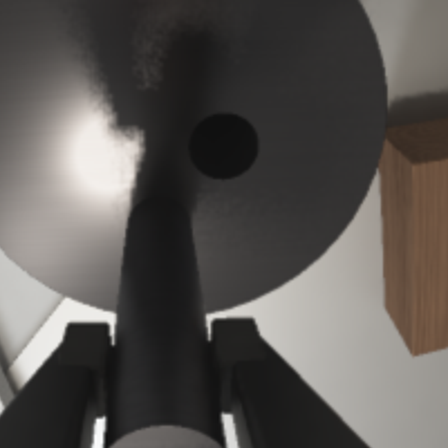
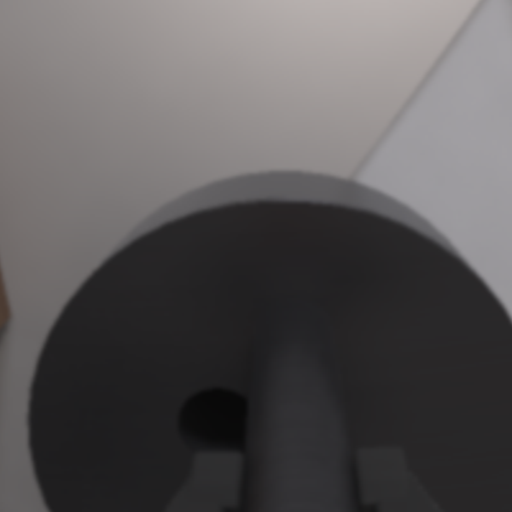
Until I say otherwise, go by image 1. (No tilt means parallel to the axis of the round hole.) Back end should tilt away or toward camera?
away

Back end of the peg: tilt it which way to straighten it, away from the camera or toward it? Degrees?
Away from the camera, 6°

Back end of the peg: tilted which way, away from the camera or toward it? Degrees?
Toward the camera, 6°

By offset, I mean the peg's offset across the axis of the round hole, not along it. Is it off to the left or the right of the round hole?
left

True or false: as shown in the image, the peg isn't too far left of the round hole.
False

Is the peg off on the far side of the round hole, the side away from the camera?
Yes
